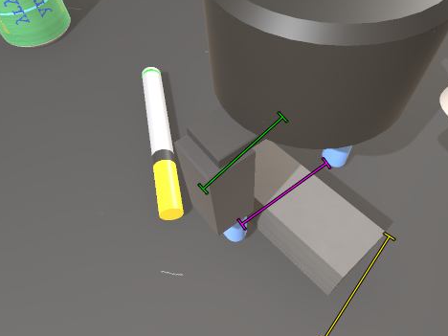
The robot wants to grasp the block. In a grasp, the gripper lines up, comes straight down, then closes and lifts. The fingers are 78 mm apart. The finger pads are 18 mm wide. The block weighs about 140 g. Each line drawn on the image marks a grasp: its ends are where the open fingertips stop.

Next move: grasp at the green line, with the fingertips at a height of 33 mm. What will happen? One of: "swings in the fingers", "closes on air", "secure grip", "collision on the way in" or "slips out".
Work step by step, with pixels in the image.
Open fingertips: (203, 188) and (282, 117)
Way in: clear.
The fingers overlap it by 5 mm from their tips.
Width at the pads: 37 mm
Once gripped, the pads press on it about 5° from head-on.
Weight: about 140 g
Center of mass: (287, 205), 42 mm horizontally from the middle of where it's gripped
The pads can hold that.
Answer: secure grip
